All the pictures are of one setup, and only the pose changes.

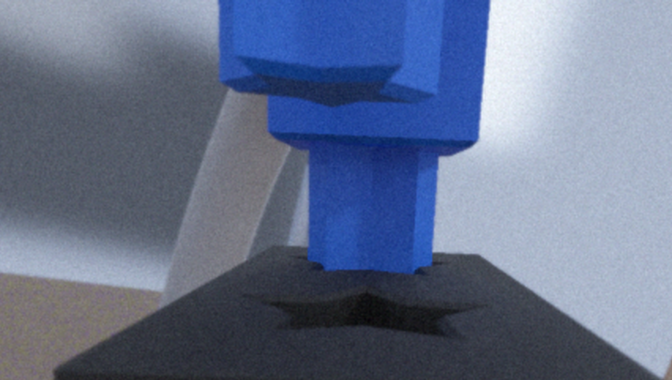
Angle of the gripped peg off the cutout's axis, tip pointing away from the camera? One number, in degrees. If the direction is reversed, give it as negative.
-1

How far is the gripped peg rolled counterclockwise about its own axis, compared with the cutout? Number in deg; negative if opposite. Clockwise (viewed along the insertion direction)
1

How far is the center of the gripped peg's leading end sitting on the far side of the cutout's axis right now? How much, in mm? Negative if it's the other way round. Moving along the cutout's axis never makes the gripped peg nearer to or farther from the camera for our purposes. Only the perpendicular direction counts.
-1.0
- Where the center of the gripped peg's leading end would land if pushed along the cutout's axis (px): [322, 308]

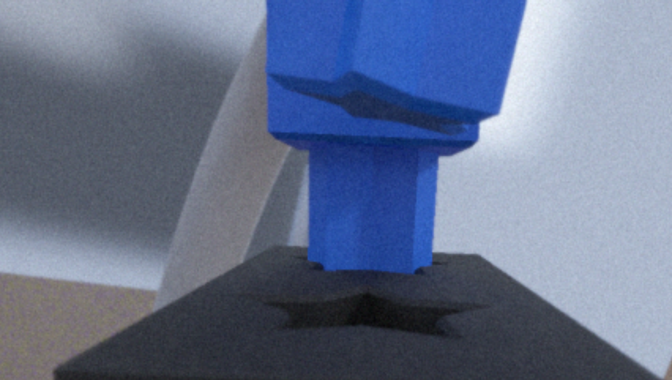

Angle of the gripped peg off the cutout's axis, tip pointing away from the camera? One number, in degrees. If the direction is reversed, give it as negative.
-1

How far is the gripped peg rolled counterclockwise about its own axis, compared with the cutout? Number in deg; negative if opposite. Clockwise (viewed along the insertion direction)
21

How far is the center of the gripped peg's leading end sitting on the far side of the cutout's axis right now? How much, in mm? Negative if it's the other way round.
-2.7
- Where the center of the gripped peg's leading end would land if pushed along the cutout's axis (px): [376, 312]

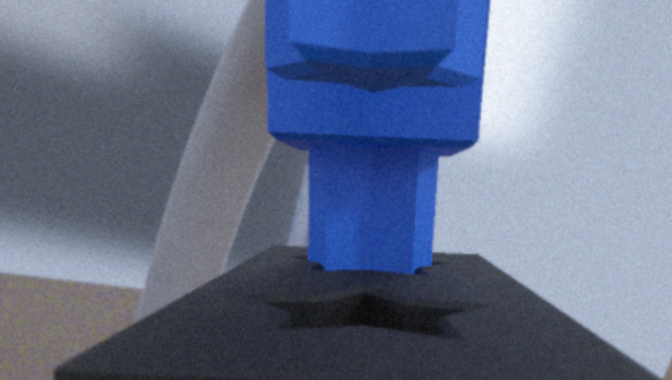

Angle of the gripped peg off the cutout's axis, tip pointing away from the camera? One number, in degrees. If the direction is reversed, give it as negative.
0

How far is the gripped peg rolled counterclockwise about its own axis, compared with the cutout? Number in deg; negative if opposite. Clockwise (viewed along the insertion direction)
0

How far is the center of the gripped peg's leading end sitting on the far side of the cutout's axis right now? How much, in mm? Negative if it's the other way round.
0.0
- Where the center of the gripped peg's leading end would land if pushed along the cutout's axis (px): [364, 307]

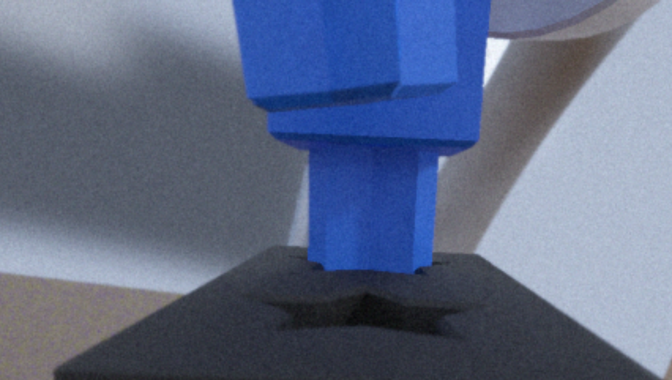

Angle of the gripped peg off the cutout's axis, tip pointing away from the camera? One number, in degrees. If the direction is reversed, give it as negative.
5

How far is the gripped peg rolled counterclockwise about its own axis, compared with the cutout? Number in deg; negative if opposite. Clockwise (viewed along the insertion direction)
-9

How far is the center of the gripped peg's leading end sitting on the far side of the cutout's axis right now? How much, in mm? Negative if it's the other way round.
1.7
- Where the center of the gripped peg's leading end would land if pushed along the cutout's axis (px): [341, 304]

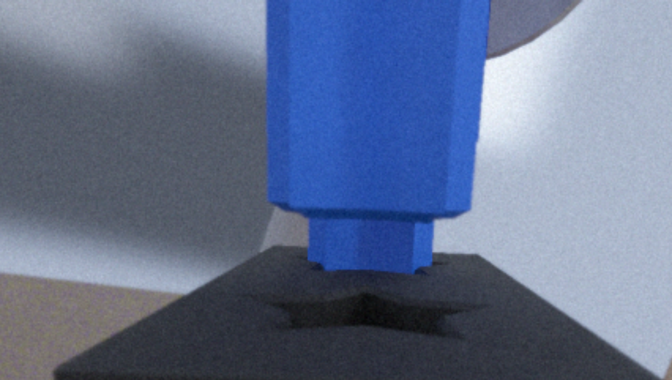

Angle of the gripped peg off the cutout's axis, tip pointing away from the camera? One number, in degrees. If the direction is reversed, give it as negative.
0

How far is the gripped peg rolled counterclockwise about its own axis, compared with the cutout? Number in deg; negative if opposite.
0

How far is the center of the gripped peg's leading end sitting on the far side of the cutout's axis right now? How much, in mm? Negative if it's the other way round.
-0.3
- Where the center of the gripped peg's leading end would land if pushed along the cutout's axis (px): [365, 308]

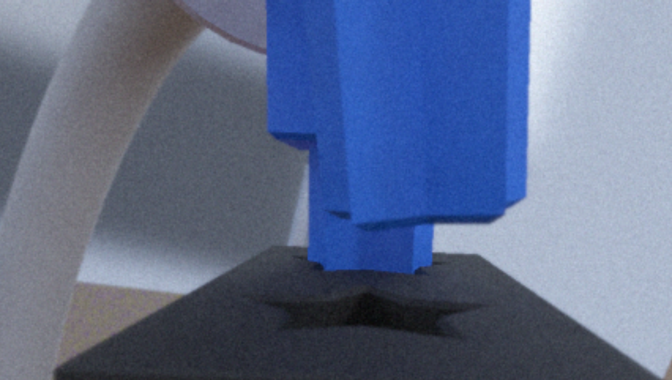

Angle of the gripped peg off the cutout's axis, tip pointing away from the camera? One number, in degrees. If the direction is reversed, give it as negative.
5

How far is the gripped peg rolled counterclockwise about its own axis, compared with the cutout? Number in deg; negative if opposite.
-2

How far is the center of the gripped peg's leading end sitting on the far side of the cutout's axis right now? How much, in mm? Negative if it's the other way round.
0.3
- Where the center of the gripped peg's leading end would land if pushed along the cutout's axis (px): [419, 310]

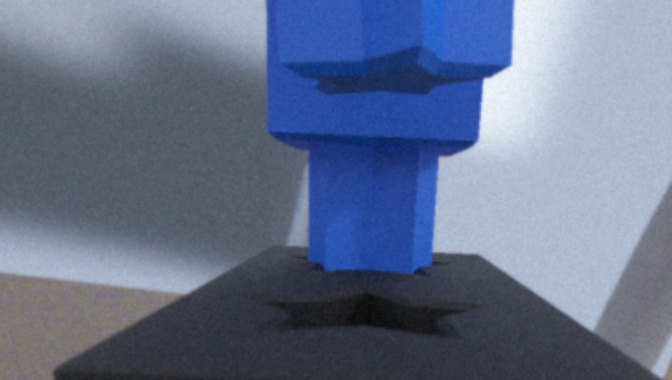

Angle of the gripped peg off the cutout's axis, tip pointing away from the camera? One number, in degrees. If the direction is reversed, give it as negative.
0

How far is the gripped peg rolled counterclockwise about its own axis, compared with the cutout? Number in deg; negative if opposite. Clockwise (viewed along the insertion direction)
-25

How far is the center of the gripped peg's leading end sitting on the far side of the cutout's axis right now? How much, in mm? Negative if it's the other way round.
0.7
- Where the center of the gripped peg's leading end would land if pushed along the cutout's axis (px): [381, 307]

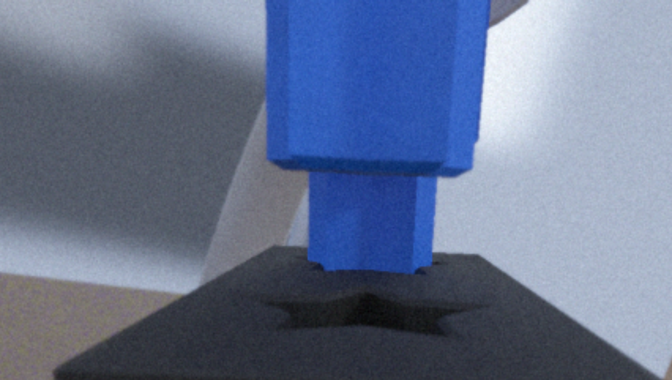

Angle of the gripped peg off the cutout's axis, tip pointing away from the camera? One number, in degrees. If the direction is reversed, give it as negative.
0

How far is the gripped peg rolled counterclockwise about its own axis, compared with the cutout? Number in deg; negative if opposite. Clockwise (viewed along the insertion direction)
0

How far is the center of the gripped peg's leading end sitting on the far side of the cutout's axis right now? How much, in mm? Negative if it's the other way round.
0.0
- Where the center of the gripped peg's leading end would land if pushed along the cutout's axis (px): [364, 307]
